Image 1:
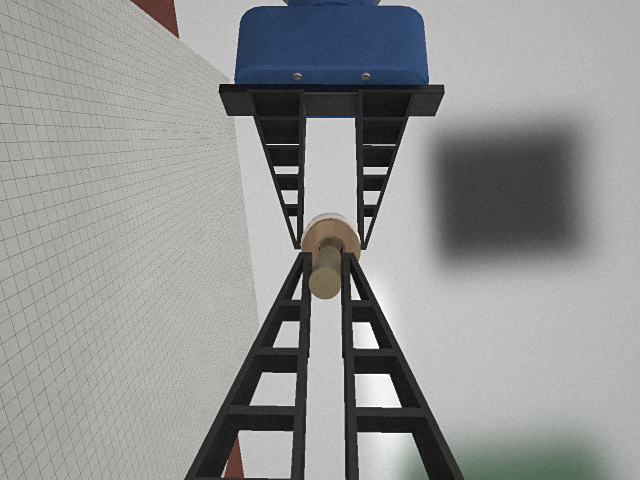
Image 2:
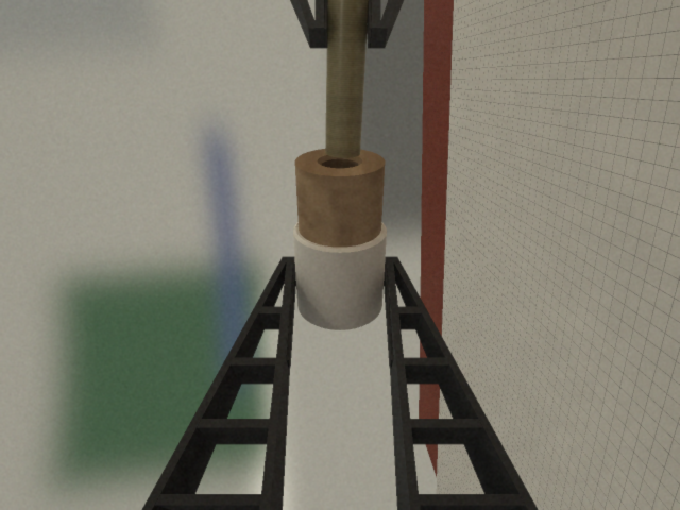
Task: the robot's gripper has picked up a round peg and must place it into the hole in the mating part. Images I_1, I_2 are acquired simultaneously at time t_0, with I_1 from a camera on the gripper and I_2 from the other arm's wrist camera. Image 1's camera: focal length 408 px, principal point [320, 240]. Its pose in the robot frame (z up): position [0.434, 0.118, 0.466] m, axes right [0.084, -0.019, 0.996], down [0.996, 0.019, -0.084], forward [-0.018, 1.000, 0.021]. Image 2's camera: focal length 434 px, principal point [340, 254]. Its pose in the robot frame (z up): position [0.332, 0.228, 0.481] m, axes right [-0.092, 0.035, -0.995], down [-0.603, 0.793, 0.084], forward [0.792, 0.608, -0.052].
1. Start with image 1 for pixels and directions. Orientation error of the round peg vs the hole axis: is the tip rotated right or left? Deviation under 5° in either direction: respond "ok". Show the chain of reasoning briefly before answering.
Tip at [329, 257]
30 mm back along its center line: [326, 273]
If it were straight, that would be at [329, 271]
The difference has a component of 3.0 px left
At about 3.18 px/mm, that's 3.0 / 3.18 = 0.9 mm
Its back end leans asin(0.9 / 30) = 2° that way, so its tip points right
=> ok
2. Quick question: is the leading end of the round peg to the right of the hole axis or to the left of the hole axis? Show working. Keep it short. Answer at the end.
Tip at [329, 257], hole at [331, 250]
Gap along the axis ≈ 1.3 mm
Pushed straight in, it lands at [329, 256]
Its miss has a component of 1.9 px left
Scale that way ≈ 2.56 px/mm
Offset = 1.9 / 2.56 = 0.7 mm
=> Left
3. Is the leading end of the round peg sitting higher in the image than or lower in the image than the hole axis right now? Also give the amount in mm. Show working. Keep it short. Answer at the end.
Tip at [329, 257], hole at [331, 250]
Gap along the axis ≈ 1.3 mm
Pushed straight in, it lands at [329, 256]
Its miss has a component of 6.4 px toward the bottom of the picture
Scale that way ≈ 2.54 px/mm
Offset = 6.4 / 2.54 = 2.5 mm
=> 2.5 mm lower
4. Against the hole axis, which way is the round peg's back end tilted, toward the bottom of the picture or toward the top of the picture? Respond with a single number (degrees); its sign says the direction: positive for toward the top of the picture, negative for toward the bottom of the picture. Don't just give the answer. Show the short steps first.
Tip at [329, 257]
30 mm back along its center line: [326, 273]
If it were straight, that would be at [329, 271]
The difference has a component of 2.0 px toward the bottom of the picture
At about 3.13 px/mm, that's 2.0 / 3.13 = 0.6 mm
Its back end leans asin(0.6 / 30) = 1° that way, so its tip points toward the top of the picture
=> -1
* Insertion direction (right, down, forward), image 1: [0.02, -0.11, 0.99]
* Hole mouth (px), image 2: [339, 160]
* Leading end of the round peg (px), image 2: [342, 153]
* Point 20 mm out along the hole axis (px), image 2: [339, 77]
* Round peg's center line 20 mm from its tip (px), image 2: [345, 70]
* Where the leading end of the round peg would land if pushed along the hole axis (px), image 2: [342, 157]
